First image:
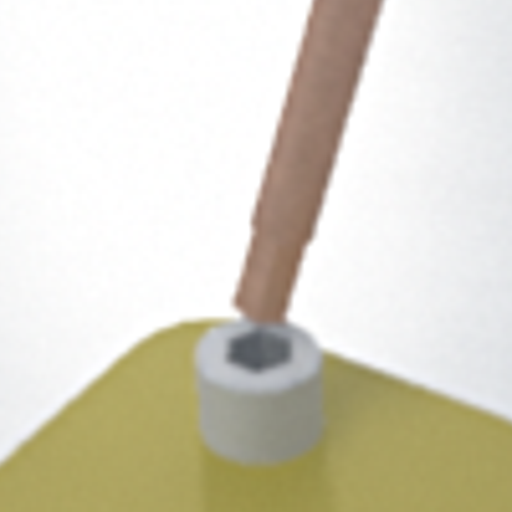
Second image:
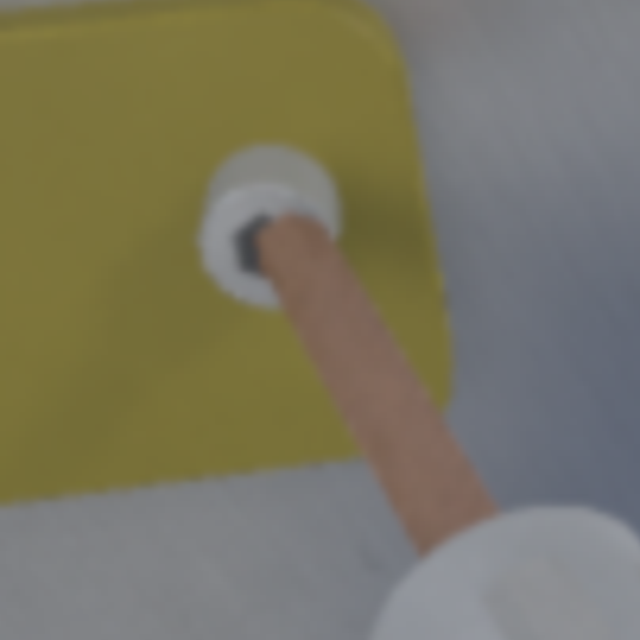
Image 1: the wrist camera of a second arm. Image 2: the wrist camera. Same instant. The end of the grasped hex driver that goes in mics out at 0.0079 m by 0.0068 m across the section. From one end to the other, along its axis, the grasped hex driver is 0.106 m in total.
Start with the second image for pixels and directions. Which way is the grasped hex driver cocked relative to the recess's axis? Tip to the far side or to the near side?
Near side
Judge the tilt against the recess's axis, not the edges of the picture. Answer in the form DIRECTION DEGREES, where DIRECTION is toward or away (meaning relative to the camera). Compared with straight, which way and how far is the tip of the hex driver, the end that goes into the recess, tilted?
toward 3
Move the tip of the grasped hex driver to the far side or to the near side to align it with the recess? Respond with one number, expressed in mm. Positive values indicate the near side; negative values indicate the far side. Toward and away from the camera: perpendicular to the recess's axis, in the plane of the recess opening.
-2.5
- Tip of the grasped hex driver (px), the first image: (258, 310)
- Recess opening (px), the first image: (259, 350)
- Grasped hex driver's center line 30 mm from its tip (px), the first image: (328, 64)
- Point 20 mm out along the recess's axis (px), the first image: (253, 201)
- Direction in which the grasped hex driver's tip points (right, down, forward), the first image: [-0.28, 0.83, 0.48]
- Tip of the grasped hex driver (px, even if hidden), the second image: (290, 242)
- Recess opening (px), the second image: (268, 248)
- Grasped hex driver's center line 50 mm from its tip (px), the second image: (459, 534)
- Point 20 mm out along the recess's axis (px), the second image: (258, 340)
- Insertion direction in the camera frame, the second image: [-0.13, -0.59, 0.79]
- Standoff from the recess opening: 3.1 mm
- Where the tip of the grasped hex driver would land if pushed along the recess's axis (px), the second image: (291, 229)
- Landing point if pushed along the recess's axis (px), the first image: (259, 333)
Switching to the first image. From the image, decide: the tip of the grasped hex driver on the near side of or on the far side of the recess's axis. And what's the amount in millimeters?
Far side, 3.2 mm
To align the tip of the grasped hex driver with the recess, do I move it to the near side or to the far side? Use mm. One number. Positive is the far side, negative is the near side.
-3.2
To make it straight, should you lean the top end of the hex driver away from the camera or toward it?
toward
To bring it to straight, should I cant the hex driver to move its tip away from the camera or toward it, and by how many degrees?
Tip away from the camera, 10°
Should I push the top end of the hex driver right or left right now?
Left
